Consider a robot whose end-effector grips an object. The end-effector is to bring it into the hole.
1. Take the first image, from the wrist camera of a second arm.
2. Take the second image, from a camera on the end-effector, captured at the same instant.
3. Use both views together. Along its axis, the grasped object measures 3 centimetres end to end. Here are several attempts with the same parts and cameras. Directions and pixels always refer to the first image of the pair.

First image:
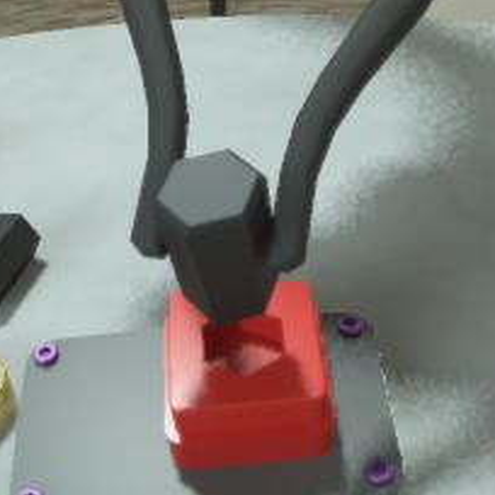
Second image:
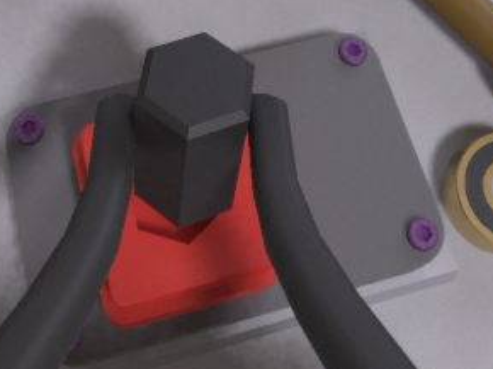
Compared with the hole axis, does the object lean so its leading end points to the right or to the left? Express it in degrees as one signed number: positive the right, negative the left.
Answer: +4.6
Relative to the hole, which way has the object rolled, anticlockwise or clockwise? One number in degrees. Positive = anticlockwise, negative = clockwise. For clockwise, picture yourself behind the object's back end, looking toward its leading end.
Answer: -23.3
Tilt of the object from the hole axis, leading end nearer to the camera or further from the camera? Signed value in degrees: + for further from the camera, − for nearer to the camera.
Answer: +12.7
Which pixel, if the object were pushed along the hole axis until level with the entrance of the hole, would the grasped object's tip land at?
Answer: [236, 334]
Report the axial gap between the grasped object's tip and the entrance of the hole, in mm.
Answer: 13.7

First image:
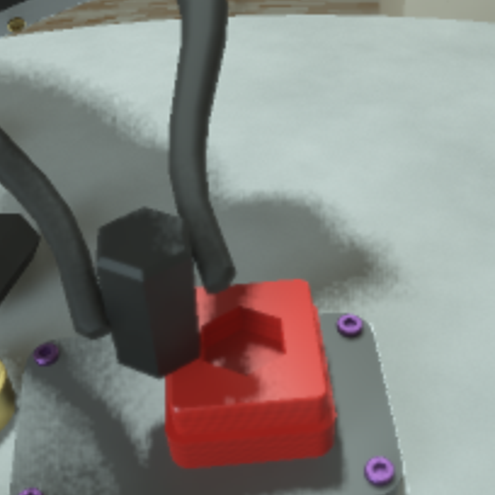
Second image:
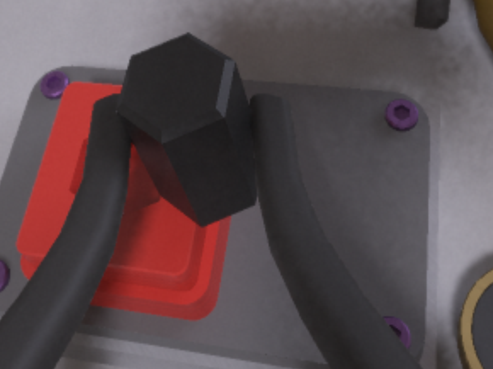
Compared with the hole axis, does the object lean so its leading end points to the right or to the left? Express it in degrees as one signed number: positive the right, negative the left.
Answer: -2.0
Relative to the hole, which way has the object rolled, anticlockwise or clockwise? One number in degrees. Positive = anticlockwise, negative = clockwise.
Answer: +0.4
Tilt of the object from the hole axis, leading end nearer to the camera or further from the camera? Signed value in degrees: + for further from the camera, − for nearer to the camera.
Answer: +2.9
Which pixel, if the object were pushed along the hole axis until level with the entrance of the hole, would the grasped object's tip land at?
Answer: [160, 347]
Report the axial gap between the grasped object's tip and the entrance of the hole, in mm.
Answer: 0.6

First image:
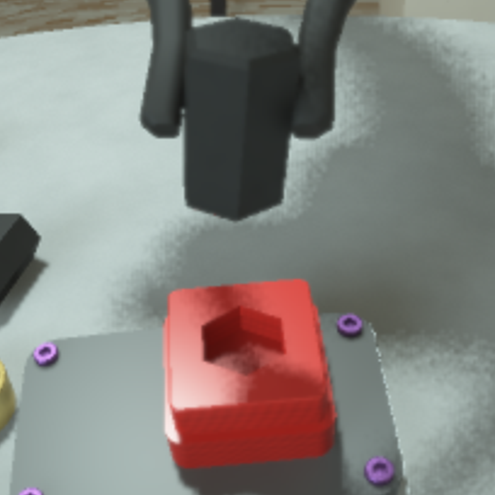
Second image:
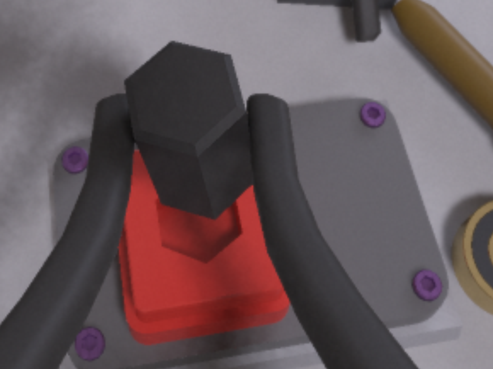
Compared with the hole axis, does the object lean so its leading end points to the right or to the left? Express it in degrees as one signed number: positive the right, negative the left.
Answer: -6.6
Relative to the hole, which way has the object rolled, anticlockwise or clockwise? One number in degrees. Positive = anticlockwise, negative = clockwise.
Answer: +2.6
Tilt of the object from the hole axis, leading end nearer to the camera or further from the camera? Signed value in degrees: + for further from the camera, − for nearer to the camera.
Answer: -1.3
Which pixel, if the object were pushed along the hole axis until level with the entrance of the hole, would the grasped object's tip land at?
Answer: [241, 324]
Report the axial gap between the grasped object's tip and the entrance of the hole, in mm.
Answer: 34.2

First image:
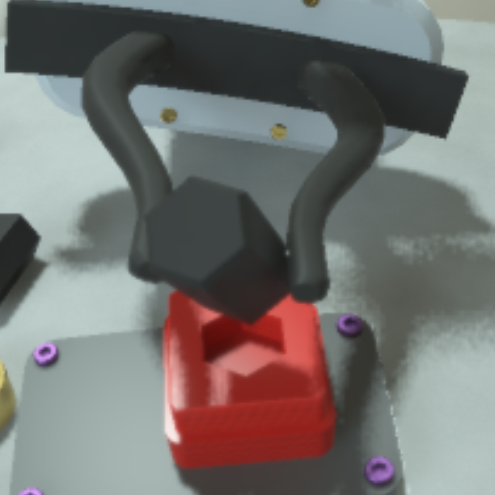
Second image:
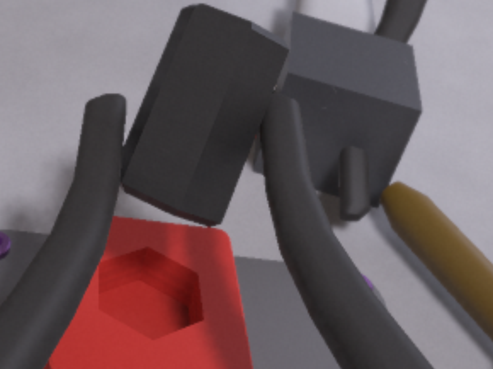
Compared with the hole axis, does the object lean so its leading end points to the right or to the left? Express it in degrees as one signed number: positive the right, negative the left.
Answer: +14.0
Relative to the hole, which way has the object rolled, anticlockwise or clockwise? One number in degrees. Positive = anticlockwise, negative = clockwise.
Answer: -1.7
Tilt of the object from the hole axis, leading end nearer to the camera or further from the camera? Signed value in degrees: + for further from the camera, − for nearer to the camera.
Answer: +30.8
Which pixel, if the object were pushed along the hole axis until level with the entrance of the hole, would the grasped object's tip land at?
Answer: [251, 338]
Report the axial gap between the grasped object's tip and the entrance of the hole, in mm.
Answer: 17.3
